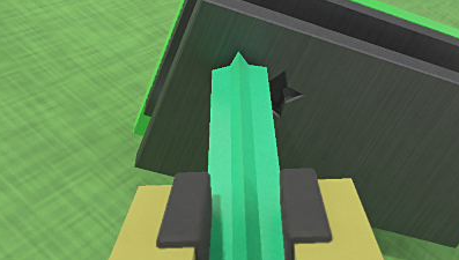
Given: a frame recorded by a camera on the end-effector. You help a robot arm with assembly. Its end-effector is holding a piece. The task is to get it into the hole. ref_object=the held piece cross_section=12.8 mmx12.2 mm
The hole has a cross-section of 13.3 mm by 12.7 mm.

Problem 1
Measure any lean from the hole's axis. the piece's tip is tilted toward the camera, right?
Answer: no
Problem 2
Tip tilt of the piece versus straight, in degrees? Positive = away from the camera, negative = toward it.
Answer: +4.0°
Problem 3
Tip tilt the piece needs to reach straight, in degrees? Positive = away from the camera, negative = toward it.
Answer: -4.0°
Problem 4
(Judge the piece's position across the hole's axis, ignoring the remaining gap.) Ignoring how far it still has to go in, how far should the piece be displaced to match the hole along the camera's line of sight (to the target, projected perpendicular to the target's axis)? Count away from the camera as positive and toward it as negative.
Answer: +7.9 mm
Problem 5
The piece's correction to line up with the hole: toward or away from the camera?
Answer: Away
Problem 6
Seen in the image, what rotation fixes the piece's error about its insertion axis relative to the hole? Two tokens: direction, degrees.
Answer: clockwise 24.1
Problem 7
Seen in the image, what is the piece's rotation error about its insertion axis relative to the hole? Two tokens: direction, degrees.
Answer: anticlockwise 24.1
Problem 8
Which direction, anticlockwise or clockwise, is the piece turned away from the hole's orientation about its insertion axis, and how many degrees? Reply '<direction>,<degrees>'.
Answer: anticlockwise,24.1
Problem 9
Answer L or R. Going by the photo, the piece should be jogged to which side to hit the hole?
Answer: R
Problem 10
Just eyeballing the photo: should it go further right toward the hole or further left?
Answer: It should go further right.
